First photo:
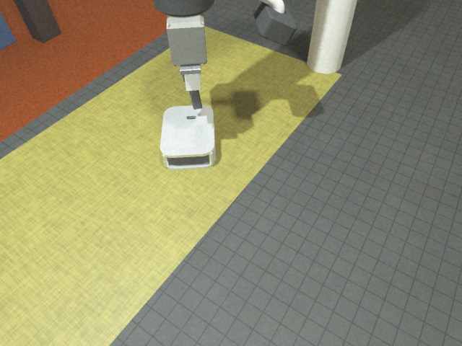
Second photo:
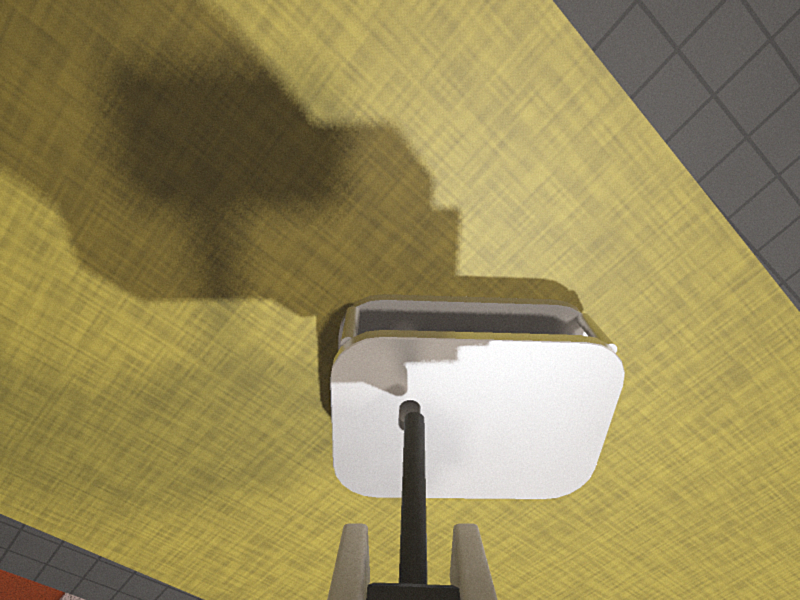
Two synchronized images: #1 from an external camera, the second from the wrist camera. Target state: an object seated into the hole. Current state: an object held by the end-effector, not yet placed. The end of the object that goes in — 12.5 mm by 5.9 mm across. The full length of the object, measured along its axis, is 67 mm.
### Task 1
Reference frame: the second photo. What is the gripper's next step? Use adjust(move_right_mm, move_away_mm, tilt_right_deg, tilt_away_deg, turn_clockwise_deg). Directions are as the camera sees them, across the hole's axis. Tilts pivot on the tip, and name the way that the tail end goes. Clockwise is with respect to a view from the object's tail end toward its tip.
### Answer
adjust(-1.3, 10.4, 4, -5, 3)
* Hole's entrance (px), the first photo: (191, 117)
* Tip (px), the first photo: (197, 107)
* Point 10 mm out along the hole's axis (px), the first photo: (190, 111)
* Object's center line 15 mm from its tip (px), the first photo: (195, 98)
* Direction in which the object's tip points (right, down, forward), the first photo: [0.12, 0.67, 0.74]
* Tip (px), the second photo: (414, 427)
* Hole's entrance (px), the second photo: (409, 416)
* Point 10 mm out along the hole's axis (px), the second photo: (410, 438)
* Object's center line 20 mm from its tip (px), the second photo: (413, 488)
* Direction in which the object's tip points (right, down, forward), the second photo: [0.03, -0.53, 0.85]
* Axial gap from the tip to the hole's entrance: 16.5 mm
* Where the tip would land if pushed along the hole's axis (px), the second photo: (411, 391)
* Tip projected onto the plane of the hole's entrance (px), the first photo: (199, 117)
